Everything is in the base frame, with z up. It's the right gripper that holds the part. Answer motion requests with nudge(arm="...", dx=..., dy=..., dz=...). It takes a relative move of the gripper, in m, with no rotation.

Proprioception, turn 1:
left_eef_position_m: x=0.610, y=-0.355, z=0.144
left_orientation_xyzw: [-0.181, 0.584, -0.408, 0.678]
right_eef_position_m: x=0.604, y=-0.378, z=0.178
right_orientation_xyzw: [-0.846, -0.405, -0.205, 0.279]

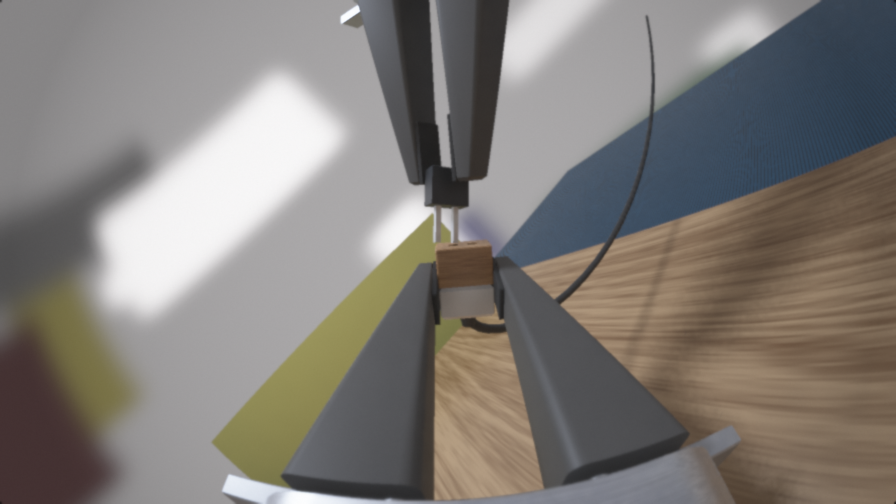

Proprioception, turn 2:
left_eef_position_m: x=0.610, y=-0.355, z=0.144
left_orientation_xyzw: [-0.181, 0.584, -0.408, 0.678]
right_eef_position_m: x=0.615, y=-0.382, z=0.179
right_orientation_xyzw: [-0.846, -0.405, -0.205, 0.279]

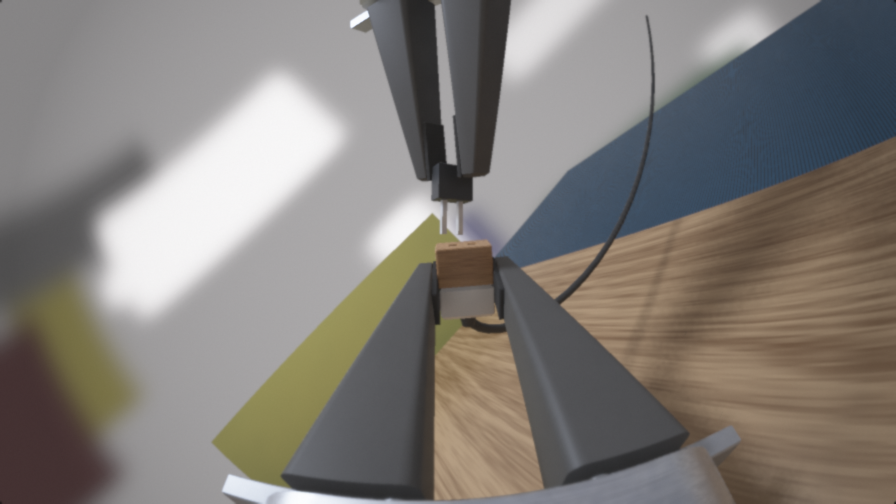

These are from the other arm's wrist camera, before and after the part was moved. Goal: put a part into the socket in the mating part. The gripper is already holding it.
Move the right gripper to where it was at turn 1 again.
nudge(arm="right", dx=-0.011, dy=0.004, dz=-0.001)
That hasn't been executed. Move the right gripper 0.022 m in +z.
nudge(arm="right", dx=0.000, dy=0.000, dz=0.022)
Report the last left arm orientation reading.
[-0.181, 0.584, -0.408, 0.678]
